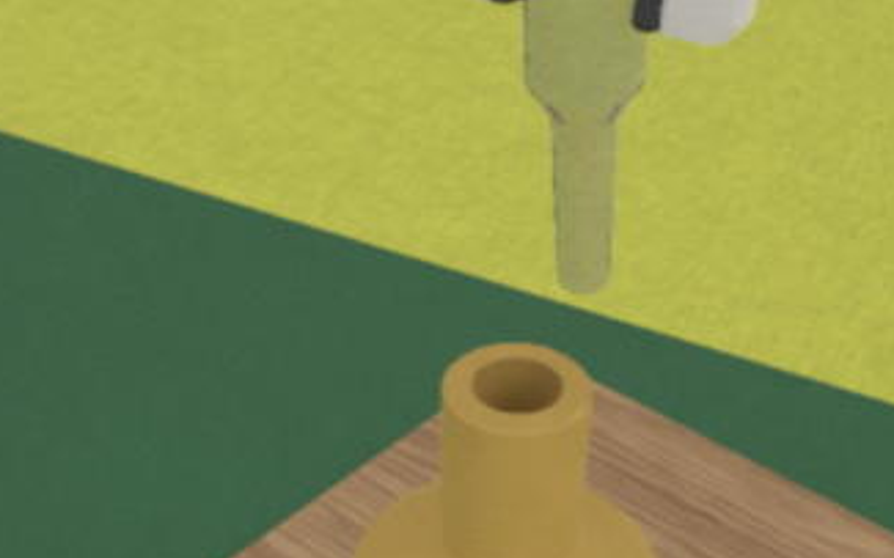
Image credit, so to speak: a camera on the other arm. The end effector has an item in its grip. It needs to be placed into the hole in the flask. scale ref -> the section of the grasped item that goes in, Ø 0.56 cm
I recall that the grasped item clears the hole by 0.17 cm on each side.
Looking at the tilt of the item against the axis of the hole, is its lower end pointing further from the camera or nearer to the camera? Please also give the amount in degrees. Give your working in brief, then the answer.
If it were straight, the item would be seen about 56° from end-on
It's seen about 50° from end-on
Its back end leans 56 - 50 = 6° nearer to the camera, so its lower end points further from the camera
Answer: Further, 6 deg
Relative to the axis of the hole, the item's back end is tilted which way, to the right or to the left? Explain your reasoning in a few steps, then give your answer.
Lower end at (583,277)
20 mm back along its center line: (584,79)
If it were straight, that would be at (601,64)
The difference has a component of 16.2 px to the left
At about 12.65 px/mm, that's 16.2 / 12.65 = 1.3 mm
Its back end leans asin(1.3 / 20) = 4° that way, so its lower end points to the right
Answer: Left
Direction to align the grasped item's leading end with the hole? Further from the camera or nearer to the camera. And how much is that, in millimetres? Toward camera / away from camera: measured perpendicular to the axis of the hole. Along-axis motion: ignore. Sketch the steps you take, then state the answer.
Lower end at (583,277), hole at (517,385)
Gap along the axis ≈ 17.4 mm
Pushed straight in, it lands at (570,434)
Its miss has a component of 45.7 px nearer to the camera
Scale that way ≈ 6.45 px/mm
Offset = 45.7 / 6.45 = 7.1 mm
Answer: Further, 7.1 mm
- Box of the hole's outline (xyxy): [471, 358, 563, 413]
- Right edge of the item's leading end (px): (609,278)
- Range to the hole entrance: 18.2 cm
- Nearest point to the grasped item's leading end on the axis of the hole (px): (526,229)
